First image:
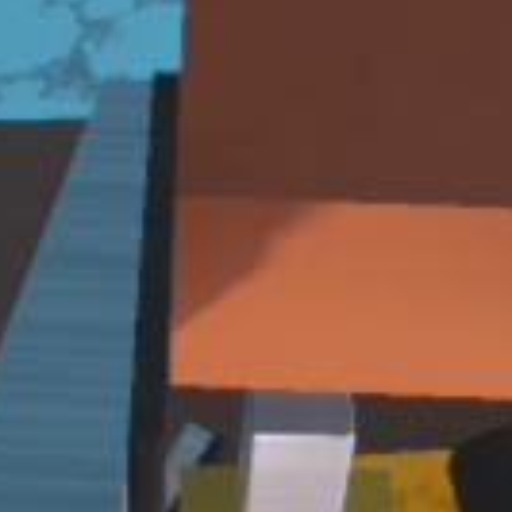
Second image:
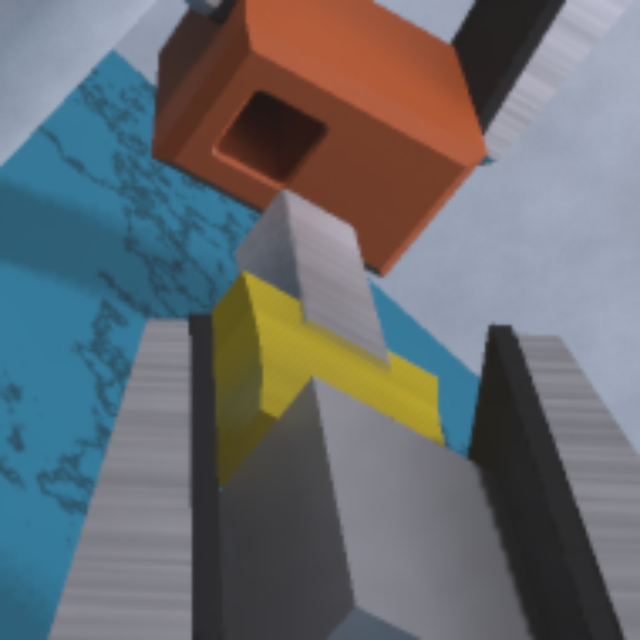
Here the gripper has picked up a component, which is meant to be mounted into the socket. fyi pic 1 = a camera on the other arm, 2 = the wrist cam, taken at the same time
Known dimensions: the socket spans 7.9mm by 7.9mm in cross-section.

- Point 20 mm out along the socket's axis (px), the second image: (277, 262)
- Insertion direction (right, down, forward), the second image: [0.07, -0.48, 0.87]

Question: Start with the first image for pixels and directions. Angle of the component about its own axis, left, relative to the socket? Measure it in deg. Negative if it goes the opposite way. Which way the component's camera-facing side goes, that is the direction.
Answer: -2
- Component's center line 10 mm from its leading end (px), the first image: (292, 458)
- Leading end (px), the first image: (300, 390)

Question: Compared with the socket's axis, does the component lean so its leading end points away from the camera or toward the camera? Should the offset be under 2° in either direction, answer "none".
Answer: Away

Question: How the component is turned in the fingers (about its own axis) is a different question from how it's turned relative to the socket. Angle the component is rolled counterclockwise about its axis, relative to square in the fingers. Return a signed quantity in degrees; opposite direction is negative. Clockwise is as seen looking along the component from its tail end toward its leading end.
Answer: -30
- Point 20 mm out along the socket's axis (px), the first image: (280, 400)
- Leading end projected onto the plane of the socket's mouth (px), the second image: (285, 140)
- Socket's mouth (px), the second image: (269, 140)
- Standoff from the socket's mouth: 16.4 mm

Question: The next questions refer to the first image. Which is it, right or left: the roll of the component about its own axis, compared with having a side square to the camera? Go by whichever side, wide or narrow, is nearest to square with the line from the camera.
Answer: Right
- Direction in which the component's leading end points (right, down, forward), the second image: [0.03, -0.40, 0.92]

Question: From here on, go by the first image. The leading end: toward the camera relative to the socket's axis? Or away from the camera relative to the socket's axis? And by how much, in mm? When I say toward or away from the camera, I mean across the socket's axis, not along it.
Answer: 0.5 mm toward

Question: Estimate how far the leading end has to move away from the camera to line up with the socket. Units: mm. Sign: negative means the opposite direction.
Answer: 0.5

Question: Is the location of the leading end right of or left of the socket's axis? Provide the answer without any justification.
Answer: Right

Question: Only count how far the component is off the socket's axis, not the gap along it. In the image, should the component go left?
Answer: Yes
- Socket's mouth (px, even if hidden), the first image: (297, 272)
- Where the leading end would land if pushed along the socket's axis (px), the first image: (317, 283)
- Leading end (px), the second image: (293, 238)
